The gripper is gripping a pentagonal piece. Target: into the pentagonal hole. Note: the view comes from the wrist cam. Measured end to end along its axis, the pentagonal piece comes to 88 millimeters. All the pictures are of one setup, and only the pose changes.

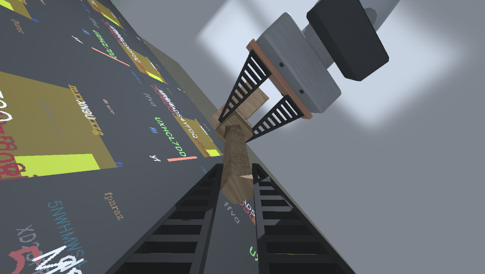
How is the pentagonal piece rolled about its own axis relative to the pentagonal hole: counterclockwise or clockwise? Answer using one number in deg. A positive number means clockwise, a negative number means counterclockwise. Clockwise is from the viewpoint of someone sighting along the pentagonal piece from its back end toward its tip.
20
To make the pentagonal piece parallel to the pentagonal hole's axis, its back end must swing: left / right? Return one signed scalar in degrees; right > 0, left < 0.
-4
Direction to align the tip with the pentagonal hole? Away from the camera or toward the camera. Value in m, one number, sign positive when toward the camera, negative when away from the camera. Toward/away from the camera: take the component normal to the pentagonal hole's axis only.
0.0012
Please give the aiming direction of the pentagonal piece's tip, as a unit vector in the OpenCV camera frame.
[-0.06, -0.33, 0.94]

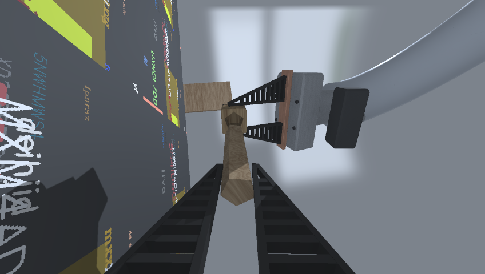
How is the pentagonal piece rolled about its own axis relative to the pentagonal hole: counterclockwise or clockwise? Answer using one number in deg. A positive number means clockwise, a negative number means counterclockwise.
-28
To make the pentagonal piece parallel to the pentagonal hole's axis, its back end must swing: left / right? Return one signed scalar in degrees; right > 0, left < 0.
0
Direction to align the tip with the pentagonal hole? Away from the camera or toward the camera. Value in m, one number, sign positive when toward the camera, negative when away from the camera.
0.0036
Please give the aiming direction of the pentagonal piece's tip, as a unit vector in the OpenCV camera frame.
[-0.06, -0.37, 0.93]

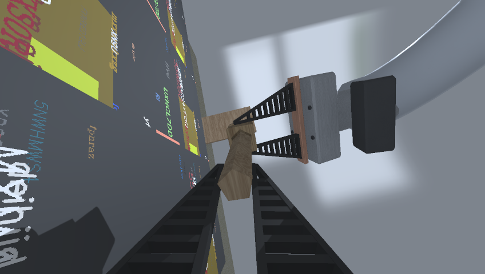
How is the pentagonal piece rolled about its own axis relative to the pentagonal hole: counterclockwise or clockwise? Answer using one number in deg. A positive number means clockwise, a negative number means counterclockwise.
0
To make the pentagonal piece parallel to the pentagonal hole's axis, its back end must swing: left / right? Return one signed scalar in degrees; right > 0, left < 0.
0
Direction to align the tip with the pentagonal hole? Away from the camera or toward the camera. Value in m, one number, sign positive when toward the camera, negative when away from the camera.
0.0000
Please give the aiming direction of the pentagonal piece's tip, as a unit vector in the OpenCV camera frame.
[0.04, -0.24, 0.97]

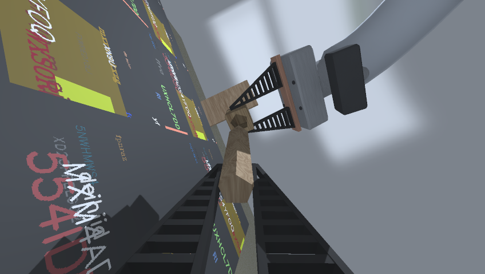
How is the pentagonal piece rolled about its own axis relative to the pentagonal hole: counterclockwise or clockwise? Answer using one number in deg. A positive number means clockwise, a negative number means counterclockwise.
21
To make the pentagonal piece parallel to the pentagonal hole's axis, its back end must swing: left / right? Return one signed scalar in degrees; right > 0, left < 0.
-1
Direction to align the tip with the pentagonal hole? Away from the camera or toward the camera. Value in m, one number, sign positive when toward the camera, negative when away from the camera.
0.0000
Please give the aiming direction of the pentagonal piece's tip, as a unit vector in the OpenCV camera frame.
[-0.01, -0.35, 0.94]

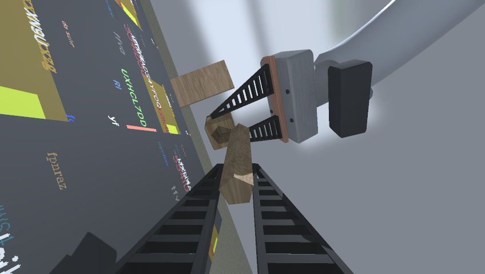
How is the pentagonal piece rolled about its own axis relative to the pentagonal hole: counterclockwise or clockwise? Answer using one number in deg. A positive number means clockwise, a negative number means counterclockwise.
7
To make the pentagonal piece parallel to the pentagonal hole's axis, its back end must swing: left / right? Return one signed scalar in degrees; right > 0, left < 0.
6
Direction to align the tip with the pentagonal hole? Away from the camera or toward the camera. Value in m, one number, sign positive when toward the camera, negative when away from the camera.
-0.0027
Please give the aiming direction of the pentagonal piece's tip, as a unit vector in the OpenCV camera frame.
[0.01, -0.38, 0.92]

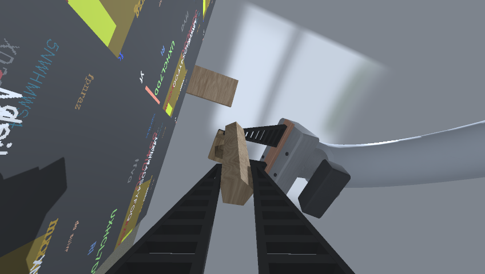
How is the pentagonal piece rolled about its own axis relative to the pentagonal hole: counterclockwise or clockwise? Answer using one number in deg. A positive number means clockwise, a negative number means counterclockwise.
-8
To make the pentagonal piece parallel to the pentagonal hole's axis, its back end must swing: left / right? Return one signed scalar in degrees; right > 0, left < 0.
-4
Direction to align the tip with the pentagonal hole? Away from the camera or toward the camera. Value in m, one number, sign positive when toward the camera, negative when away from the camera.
-0.0336
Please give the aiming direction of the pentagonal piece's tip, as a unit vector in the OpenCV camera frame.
[-0.06, -0.41, 0.91]

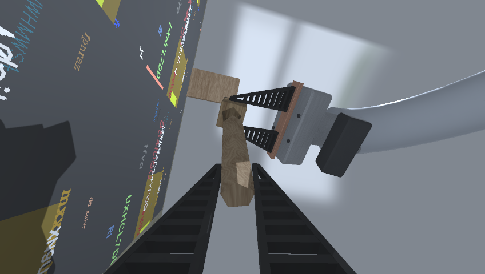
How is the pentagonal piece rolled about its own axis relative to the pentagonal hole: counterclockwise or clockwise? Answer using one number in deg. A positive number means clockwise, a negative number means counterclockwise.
-16
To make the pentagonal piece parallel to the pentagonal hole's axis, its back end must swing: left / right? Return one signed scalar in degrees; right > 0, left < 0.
-7
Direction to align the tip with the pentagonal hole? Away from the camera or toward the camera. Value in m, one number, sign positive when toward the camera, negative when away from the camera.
0.0004
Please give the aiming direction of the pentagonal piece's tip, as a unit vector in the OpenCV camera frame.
[-0.08, -0.50, 0.86]
